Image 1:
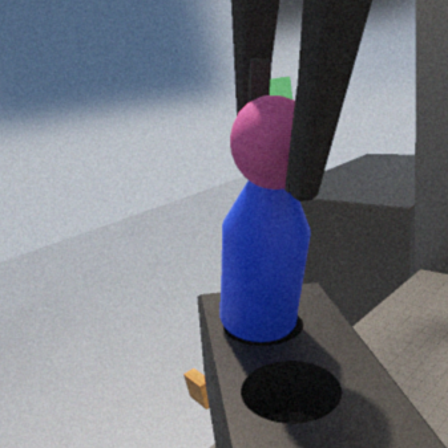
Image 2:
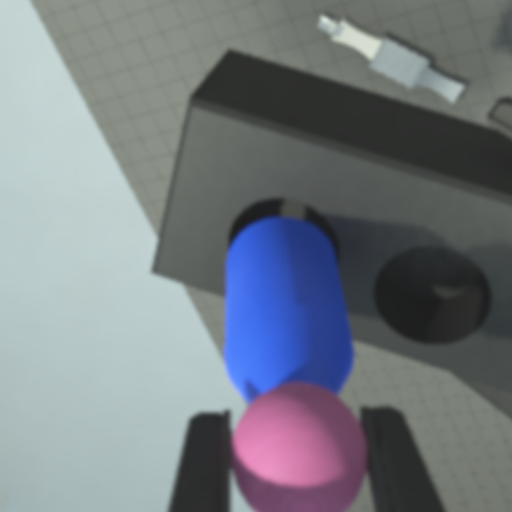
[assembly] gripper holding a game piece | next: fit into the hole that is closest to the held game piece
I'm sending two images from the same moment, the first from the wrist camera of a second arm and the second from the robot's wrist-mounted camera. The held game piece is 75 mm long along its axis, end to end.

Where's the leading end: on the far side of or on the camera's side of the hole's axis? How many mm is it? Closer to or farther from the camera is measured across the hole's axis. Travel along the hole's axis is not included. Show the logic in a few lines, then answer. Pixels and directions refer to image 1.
Image 1: leading end at [258, 316], hole at [263, 324]
Image 2: leading end at [281, 263], hole at [283, 248]
Let g be the gap along the axis, d the offset away from image 1's camera, and s the offset to the right in image 1
s ≈ -1.7 mm
In image 1 it looks 2.9 mm out along the axis: 0.87 g + 0.49 d = 2.9
In image 2 it looks 0.7 mm across the axis (right is positive): -0.99 d + 0.17 s = 0.7
Solving: g = 3.9 mm, d = -1.0 mm
Answer: camera's side, 1.0 mm
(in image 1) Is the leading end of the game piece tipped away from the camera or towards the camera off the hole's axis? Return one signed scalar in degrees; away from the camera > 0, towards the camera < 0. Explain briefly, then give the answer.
If it were straight, the game piece would be seen about 62° from end-on
It's seen about 50° from end-on
Its rear end leans 62 - 50 = 12° towards the camera, so its leading end points away from the camera
Answer: 12
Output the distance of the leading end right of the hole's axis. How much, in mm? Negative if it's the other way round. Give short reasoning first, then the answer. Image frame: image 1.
Leading end at [258, 316], hole at [263, 324]
Gap along the axis ≈ 3.9 mm
Pushed straight in, it lands at [258, 325]
Its miss has a component of 4.8 px left
Scale that way ≈ 2.75 px/mm
Offset = 4.8 / 2.75 = 1.7 mm
Answer: -1.7
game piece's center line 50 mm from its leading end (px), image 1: [270, 187]
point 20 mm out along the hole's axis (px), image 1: [262, 274]
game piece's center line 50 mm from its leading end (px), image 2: [294, 403]
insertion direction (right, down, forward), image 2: [0.19, -0.36, 0.91]
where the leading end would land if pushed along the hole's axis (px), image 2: [283, 255]
